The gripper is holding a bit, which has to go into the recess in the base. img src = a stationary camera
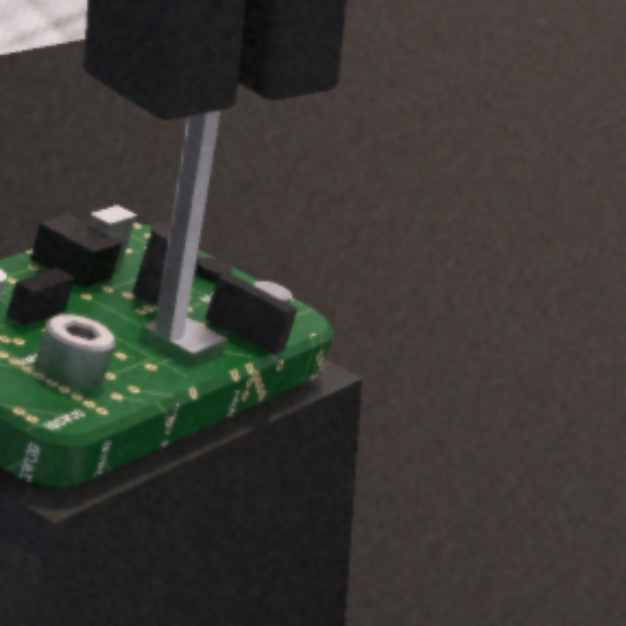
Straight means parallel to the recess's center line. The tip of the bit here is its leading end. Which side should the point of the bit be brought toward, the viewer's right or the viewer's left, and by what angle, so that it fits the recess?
The viewer's left, 7°

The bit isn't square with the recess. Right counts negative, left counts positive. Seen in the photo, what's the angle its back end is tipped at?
7°

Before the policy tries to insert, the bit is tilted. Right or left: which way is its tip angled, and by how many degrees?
Right, 7 degrees

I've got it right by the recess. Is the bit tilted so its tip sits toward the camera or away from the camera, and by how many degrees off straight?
Tip away from the camera, 9°

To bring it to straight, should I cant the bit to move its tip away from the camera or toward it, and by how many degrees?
Tip toward the camera, 9°

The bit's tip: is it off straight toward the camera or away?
Away, by 9°.

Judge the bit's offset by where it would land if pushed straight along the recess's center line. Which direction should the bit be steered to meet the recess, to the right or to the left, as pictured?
It should be steered to the left.

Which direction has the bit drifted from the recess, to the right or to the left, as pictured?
It has drifted to the right.

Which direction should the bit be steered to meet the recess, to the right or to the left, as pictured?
It should be steered to the left.

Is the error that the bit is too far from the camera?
No

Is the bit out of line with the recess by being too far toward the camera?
Yes
